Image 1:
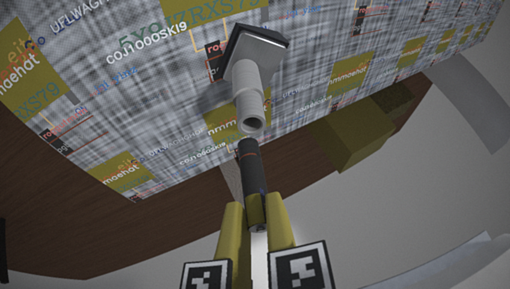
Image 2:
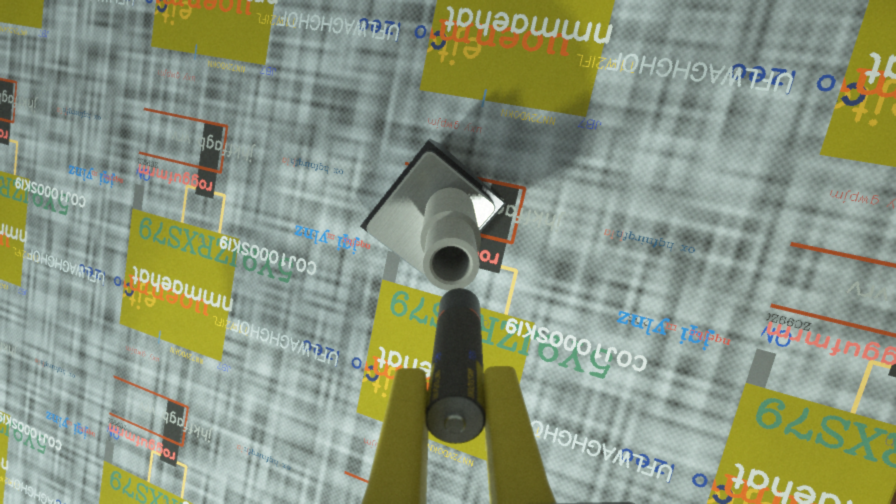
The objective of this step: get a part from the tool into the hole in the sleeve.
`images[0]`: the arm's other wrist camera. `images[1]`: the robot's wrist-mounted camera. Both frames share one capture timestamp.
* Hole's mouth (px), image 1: (251, 125)
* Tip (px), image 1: (247, 144)
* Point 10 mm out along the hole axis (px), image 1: (253, 138)
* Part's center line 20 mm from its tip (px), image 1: (252, 177)
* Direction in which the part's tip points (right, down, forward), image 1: [-0.13, -0.74, 0.66]
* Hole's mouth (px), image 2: (451, 264)
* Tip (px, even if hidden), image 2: (459, 306)
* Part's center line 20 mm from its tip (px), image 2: (458, 346)
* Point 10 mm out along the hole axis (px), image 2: (451, 277)
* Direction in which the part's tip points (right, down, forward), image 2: [0.04, -0.34, 0.94]
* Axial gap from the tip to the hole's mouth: 17.4 mm
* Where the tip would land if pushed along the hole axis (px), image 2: (458, 280)
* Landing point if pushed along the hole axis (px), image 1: (245, 120)
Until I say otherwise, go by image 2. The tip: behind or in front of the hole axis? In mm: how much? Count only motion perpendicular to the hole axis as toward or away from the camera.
Behind, 4.9 mm
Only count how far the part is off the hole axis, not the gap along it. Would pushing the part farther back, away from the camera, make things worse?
Yes
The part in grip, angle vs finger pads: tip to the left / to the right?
Right
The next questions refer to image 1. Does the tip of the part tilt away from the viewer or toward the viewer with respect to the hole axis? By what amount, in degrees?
Away, 1 degree
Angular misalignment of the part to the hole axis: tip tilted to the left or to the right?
Left
